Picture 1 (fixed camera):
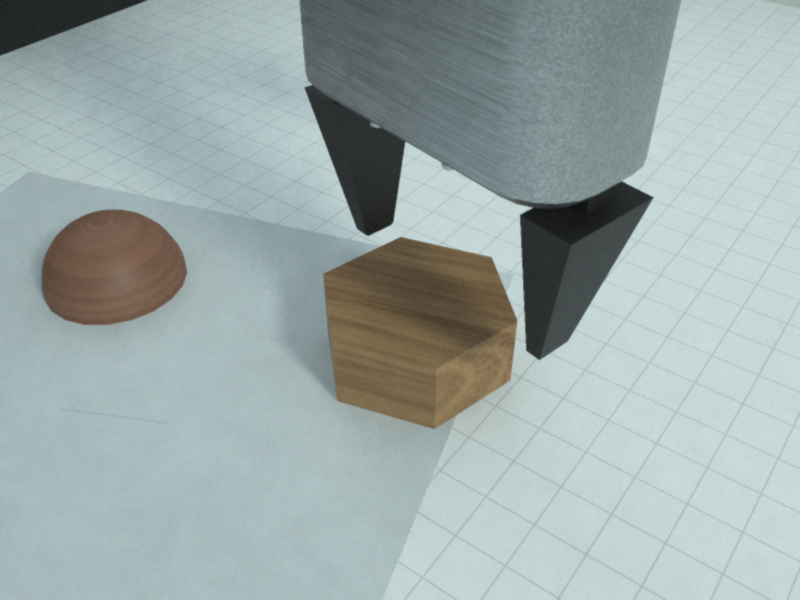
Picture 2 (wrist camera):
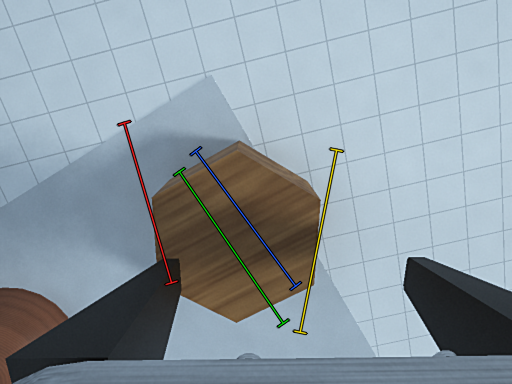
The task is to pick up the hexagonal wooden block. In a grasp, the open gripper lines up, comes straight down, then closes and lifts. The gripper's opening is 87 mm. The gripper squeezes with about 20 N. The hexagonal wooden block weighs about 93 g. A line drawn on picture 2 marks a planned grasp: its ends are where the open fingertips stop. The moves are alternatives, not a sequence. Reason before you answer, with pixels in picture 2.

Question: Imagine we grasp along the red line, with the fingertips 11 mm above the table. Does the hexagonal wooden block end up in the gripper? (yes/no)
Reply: Open fingertips: (124, 123) and (171, 282)
Way in: clear.
The fingers overlap it by 23 mm from their tips.
They meet a corner or a slope.
That's too steep for friction to hold.
Answer: no

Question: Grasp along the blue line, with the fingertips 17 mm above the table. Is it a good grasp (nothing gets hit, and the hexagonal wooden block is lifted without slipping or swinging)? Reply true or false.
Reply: Open fingertips: (195, 151) and (295, 286)
Way in: clear.
The fingers overlap it by 16 mm from their tips.
Width at the pads: 74 mm
Once gripped, the pads press on it about 5° from head-on.
Weight: about 93 g
Center of mass: (237, 229), 6 mm horizontally from the middle of where it's gripped
The pads can hold that.
Answer: true
